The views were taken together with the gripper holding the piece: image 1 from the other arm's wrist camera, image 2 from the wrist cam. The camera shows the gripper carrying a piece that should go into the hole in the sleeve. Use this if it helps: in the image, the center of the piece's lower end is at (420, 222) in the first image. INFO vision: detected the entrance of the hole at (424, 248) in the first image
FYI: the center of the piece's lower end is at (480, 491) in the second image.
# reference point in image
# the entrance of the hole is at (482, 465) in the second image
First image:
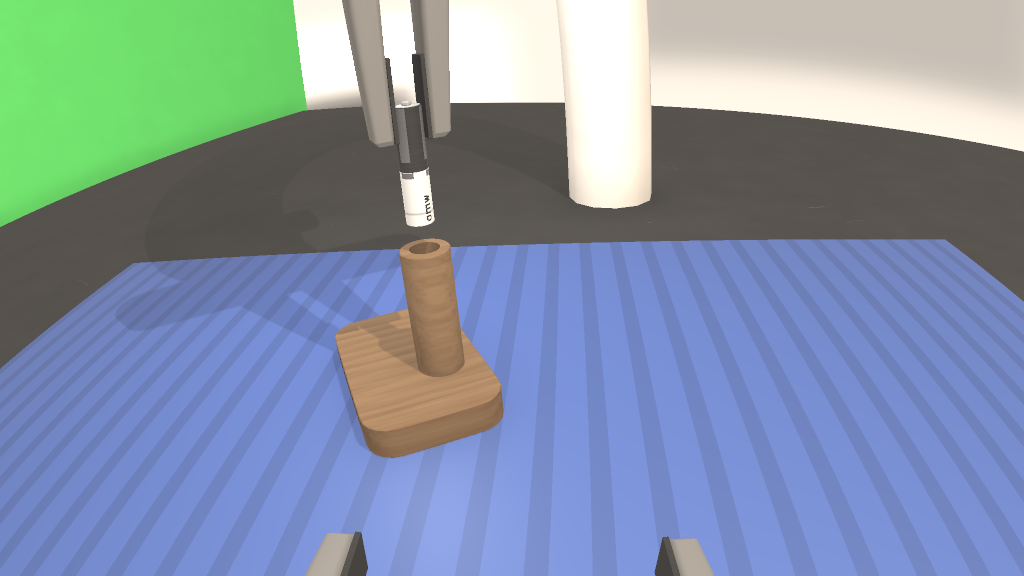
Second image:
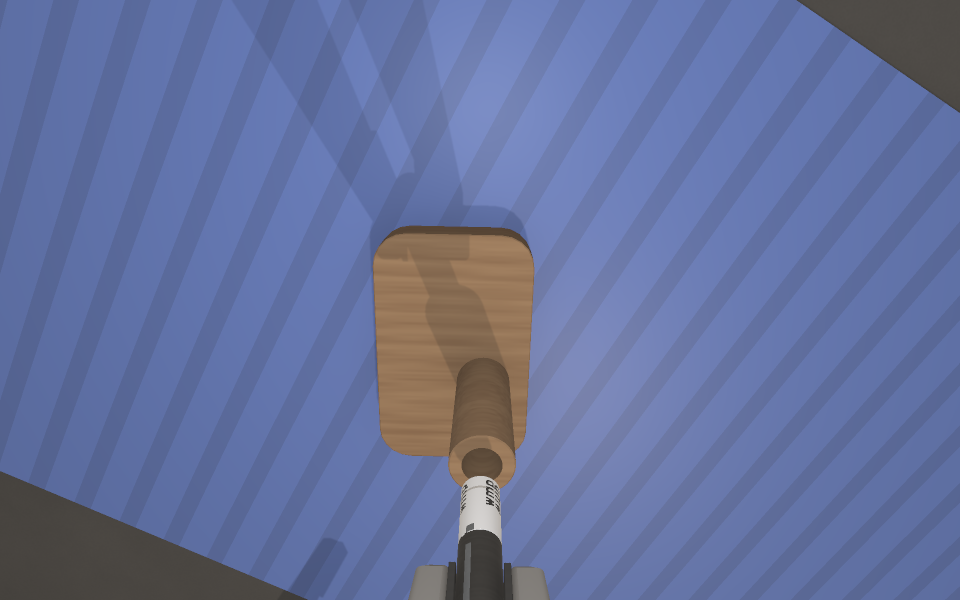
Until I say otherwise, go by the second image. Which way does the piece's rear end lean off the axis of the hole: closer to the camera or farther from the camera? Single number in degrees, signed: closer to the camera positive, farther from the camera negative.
-0.1

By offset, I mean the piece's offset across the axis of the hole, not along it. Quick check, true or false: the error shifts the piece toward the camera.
False

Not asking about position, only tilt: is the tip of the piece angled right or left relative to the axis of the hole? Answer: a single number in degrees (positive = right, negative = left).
-0.1

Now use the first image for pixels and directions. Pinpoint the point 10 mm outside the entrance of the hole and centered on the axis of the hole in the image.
(421, 223)

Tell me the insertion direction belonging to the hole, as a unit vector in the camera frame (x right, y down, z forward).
[0.07, 0.89, 0.44]

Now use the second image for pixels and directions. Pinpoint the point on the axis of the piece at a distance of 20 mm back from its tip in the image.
(479, 545)

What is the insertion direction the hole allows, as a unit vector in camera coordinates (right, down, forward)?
[0.01, -0.33, 0.94]

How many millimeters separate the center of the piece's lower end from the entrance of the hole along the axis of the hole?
10.7 mm

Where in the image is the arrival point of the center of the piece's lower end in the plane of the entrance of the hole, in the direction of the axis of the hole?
(481, 467)

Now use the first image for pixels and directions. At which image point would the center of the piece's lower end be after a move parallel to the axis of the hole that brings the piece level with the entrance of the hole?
(424, 248)
